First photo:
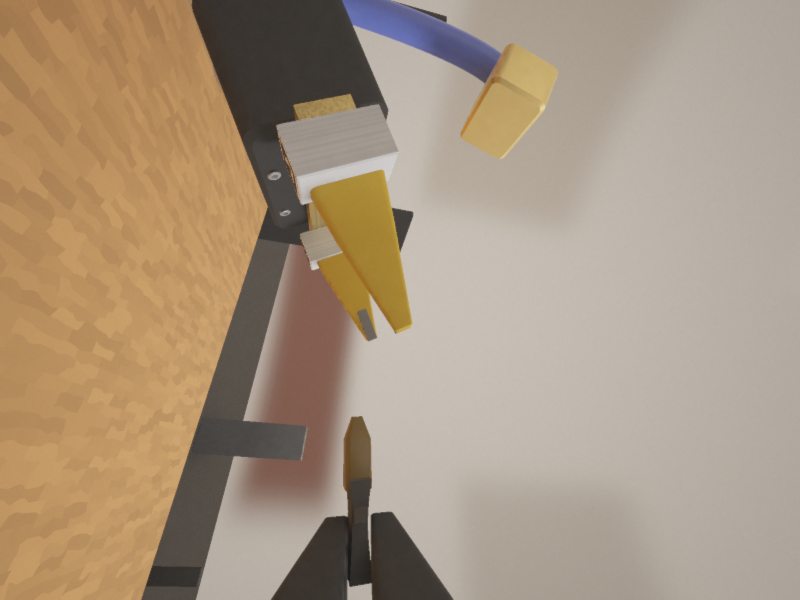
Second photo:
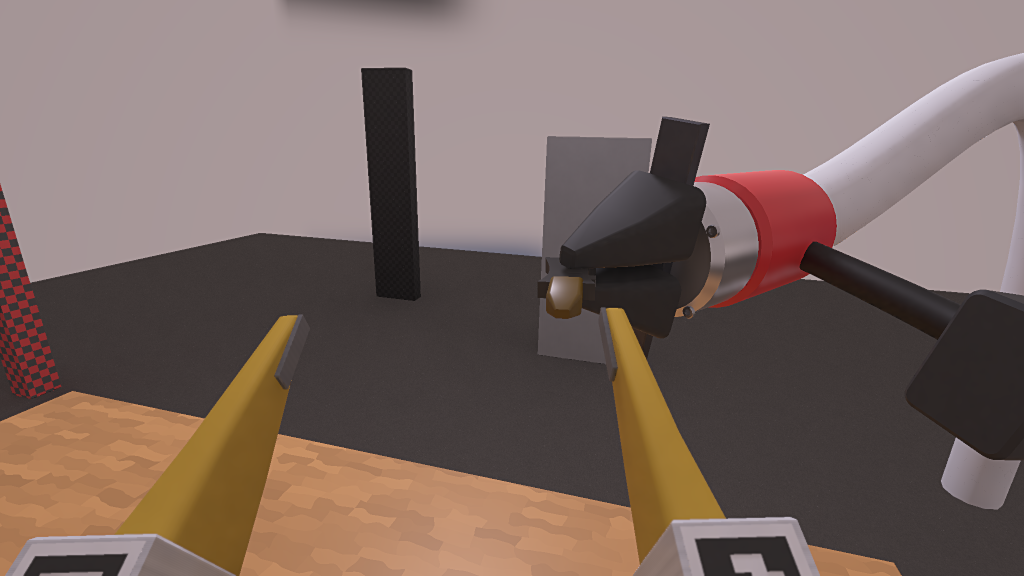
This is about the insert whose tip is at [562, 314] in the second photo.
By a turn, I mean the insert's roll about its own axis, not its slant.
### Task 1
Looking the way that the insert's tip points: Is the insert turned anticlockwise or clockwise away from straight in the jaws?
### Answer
clockwise
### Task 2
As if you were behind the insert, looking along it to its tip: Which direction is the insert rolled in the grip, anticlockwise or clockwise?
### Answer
clockwise
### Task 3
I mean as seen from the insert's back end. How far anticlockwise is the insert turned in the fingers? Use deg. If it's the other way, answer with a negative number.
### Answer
-7.7
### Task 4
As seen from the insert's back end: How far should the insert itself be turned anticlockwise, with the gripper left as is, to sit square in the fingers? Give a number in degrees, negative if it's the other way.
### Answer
7.7
